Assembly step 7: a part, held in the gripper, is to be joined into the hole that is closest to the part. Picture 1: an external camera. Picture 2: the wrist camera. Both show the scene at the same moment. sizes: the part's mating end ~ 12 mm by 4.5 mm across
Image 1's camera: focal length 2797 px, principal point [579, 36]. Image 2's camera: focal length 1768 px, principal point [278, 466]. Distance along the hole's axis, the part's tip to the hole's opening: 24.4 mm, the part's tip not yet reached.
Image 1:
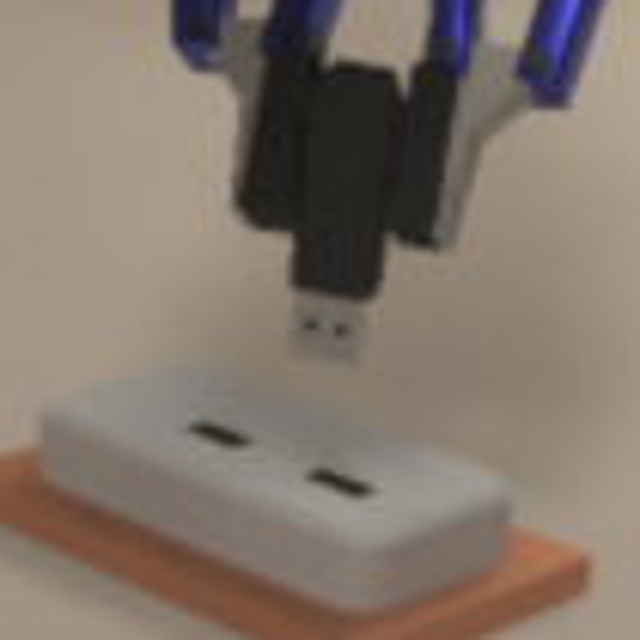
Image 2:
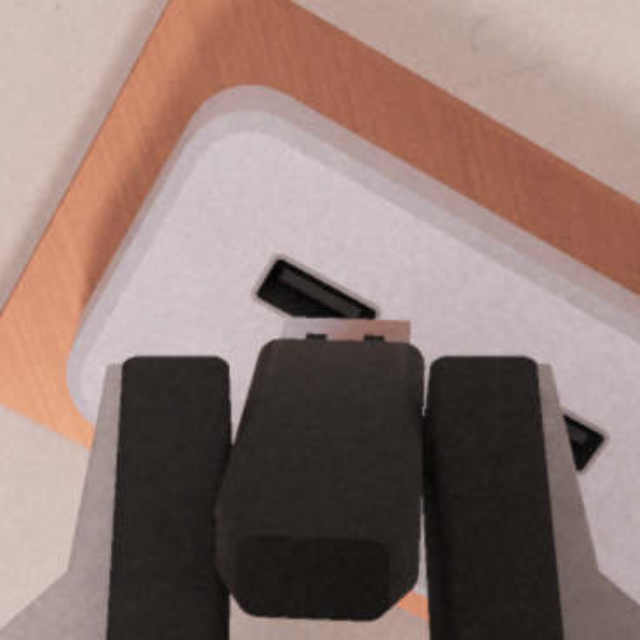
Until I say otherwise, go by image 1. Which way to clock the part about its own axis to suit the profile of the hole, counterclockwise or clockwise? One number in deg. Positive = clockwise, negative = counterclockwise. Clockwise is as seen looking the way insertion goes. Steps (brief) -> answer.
Across its leading end, its midline runs from [291, 348] to [360, 362]
Matched to the hole, that would run from [300, 342] to [351, 367]
So it's rolled about 30° counterclockwise
Final answer: 30
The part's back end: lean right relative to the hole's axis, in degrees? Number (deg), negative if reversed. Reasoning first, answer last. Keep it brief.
Leading end at [325, 355]
50 mm back along its center line: [362, 69]
If it were straight, that would be at [341, 62]
The difference has a component of 21.8 px right
At about 6.19 px/mm, that's 21.8 / 6.19 = 3.5 mm
Its back end leans asin(3.5 / 50) = 4° that way, so its leading end points left
Final answer: 4
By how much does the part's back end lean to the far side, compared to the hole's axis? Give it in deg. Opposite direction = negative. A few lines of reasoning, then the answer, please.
If it were straight, the part would be seen about 71° from end-on
It's seen about 68° from end-on
Its back end leans 71 - 68 = 3° to the near side, so its leading end points to the far side
Final answer: -3
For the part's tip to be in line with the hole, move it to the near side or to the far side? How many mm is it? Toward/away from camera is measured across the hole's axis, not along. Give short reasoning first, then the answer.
Image 1: leading end at [325, 355], hole at [340, 483]
Image 2: leading end at [347, 340], hole at [316, 303]
Let g be the gap along the axis, d the offset away from image 1's camera, and s the offset to the right in image 1
s ≈ -3.6 mm
In image 1 it looks 21.0 mm out along the axis: 0.93 g + 0.37 d = 21.0
In image 2 it looks 3.6 mm out along the axis: 0.35 g + 0.92 d + 0.17 s = 3.6
Solving: g = 24.5 mm, d = -4.7 mm
Final answer: far side, 4.7 mm
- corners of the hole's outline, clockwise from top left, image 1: [303, 476], [324, 469], [378, 490], [356, 498]
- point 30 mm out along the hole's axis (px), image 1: [349, 315]
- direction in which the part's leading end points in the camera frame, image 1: [-0.14, 0.95, 0.26]
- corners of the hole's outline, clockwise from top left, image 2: [278, 256], [379, 311], [354, 350], [254, 296]
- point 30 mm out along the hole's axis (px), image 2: [322, 415]
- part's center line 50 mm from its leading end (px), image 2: [312, 577]
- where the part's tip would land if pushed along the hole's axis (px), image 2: [339, 257]
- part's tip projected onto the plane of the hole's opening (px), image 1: [318, 492]
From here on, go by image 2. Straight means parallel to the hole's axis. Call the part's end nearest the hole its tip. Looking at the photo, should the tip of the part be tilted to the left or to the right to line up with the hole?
To the left.
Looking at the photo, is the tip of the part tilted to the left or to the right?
To the right.
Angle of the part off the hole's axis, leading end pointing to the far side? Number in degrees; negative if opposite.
3
